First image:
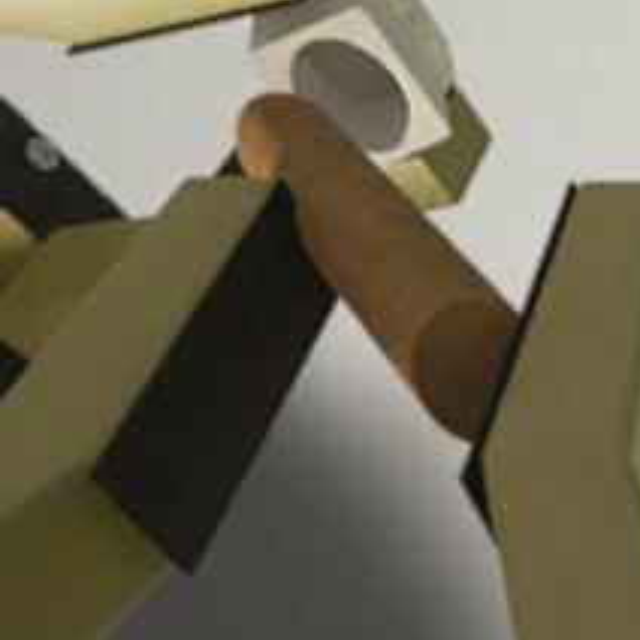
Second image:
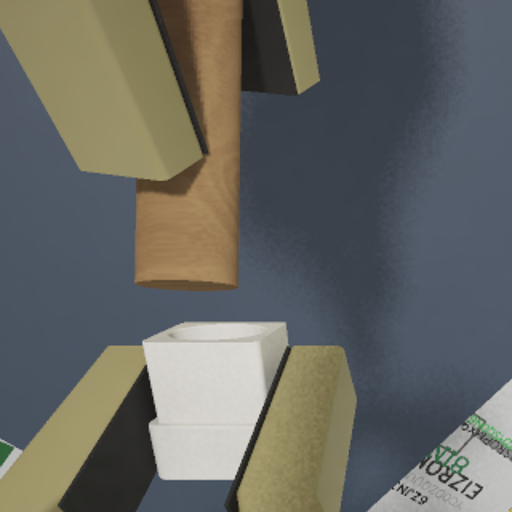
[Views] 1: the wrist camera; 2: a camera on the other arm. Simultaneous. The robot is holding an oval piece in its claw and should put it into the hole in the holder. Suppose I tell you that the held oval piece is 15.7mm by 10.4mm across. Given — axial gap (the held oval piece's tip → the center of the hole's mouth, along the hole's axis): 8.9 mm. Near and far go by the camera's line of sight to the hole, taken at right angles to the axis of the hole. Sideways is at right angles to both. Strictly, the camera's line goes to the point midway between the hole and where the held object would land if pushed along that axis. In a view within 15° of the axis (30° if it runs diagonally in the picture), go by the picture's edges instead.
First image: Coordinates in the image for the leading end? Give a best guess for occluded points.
(297, 155)
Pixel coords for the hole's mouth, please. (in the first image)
(353, 97)
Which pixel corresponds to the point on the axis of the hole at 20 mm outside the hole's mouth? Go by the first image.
(355, 188)
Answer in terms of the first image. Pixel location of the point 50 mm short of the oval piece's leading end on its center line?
(479, 366)
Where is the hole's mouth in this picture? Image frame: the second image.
(218, 331)
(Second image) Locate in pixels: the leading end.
(187, 285)
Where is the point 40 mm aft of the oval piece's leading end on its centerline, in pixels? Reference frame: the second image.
(191, 31)
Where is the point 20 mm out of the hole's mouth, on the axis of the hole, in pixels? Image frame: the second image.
(198, 209)
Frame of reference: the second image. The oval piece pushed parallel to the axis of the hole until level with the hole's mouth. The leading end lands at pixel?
(196, 340)
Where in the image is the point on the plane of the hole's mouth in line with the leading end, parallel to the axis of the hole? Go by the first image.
(299, 115)
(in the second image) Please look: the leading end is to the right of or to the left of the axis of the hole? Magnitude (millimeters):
Left, 3 mm
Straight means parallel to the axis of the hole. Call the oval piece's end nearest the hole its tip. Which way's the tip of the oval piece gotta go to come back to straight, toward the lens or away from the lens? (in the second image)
Away
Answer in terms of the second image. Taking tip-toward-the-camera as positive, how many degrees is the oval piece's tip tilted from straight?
17 degrees
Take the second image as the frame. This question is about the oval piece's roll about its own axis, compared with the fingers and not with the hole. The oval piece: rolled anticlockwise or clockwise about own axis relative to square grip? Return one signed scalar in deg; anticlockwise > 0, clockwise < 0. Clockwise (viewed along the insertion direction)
13
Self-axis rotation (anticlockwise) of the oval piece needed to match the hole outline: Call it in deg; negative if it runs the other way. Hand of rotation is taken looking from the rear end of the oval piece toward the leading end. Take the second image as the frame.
6
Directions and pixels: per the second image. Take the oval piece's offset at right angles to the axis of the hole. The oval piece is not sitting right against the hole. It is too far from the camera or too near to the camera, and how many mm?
Too near to the camera, by 5 mm.
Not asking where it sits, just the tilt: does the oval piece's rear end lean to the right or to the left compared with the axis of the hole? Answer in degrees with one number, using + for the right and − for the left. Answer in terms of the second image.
9
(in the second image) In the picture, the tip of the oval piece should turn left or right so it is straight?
right
